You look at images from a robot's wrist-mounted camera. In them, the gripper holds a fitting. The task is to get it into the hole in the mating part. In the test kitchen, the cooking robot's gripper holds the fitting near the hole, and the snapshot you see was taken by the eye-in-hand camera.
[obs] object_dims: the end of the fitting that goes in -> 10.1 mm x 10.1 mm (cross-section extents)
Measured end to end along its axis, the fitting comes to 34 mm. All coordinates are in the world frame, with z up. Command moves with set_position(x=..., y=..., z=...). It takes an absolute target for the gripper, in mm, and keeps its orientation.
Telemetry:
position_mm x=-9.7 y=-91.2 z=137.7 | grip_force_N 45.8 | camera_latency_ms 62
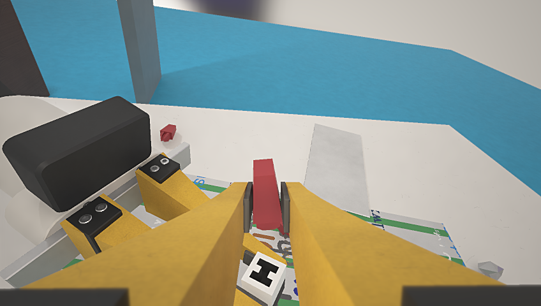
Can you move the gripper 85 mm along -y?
set_position(x=-9.7, y=-176.2, z=137.7)
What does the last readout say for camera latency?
62 ms
